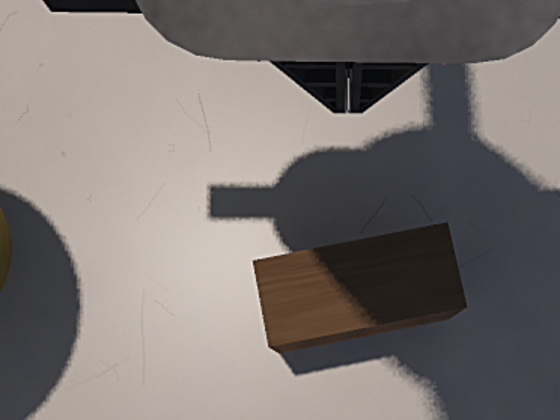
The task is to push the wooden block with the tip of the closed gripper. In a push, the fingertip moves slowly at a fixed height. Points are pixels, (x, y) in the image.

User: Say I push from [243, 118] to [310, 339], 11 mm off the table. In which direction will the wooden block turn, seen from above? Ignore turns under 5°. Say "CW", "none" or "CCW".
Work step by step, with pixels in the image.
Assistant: In the image, it goes mostly down.
The center of mass is at [357, 292].
The push's line passes left of the center of mass.
Pushing down, left of the center of mass, turns it counterclockwise.
Answer: CCW
